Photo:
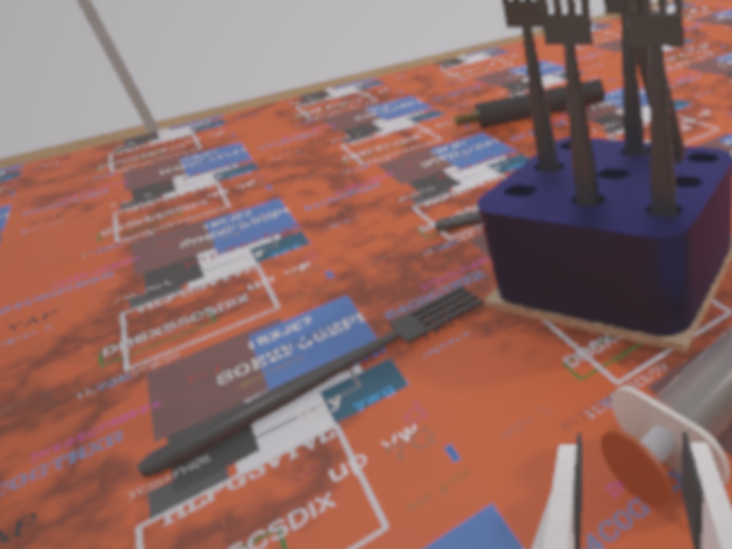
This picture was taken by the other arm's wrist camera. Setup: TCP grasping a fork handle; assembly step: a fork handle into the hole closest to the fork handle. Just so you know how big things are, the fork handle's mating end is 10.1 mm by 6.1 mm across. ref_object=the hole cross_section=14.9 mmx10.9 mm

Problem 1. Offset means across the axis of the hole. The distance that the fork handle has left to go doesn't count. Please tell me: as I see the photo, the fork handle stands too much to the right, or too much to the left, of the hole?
Too much to the left

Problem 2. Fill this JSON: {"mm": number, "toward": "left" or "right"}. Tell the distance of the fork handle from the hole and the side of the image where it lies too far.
{"mm": 3.3, "toward": "left"}

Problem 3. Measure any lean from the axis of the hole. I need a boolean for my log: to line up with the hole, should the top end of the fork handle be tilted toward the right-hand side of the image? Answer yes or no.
yes

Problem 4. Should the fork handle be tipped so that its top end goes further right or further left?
right

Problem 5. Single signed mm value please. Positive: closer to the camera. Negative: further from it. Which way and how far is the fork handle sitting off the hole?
7.2

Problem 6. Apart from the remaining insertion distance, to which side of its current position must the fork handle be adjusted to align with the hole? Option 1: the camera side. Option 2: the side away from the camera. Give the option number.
2
